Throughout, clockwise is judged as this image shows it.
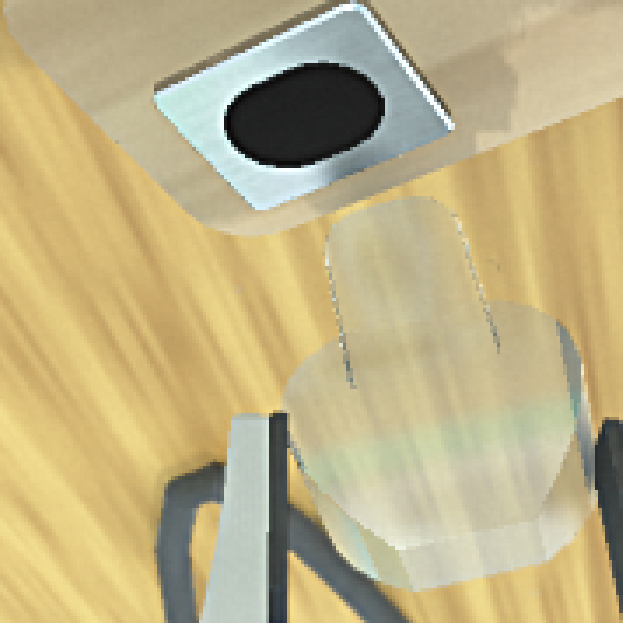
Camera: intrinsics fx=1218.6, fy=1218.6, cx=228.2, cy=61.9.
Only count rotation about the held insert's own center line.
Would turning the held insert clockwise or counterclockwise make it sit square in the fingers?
Clockwise
